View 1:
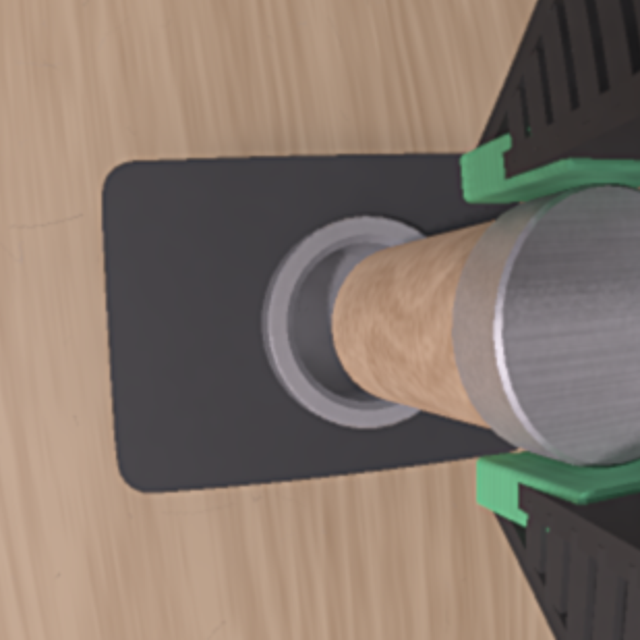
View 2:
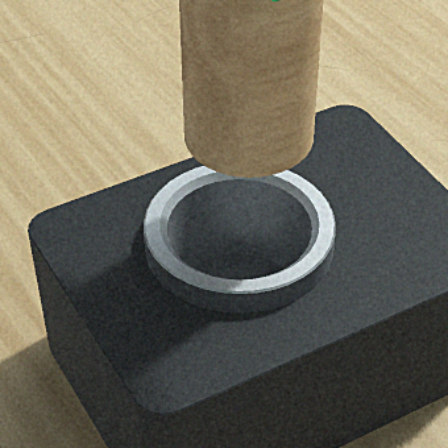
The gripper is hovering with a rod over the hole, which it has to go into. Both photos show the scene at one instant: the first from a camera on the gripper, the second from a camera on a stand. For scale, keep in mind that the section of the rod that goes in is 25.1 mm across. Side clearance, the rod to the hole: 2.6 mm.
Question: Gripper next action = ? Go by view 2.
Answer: It's lined up and straight, so slide it straight in.

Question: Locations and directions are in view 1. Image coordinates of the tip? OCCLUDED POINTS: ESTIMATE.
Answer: (406, 323)

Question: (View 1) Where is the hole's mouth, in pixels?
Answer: (372, 322)

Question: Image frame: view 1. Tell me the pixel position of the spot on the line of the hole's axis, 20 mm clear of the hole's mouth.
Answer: (412, 322)

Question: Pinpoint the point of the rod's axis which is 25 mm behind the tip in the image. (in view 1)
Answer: (476, 324)

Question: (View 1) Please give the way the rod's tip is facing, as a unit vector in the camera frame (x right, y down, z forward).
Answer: [-0.12, 0.06, 0.99]

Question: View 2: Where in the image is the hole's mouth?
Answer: (239, 222)

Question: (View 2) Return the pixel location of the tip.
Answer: (249, 134)

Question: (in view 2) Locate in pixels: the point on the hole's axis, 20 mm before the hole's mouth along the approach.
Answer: (240, 147)

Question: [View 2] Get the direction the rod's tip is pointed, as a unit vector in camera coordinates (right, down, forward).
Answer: [-0.01, 0.67, 0.74]

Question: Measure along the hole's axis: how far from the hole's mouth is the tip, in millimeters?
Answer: 22 mm

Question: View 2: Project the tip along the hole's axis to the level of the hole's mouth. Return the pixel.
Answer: (247, 219)

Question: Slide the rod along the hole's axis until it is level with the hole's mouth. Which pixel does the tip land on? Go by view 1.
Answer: (362, 323)

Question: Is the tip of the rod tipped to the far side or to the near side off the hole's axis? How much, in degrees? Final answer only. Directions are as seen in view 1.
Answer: 0.0°

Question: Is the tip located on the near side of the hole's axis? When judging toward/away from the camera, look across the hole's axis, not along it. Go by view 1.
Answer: Yes

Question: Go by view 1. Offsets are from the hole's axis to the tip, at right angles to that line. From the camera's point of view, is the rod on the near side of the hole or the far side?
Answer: The near side.
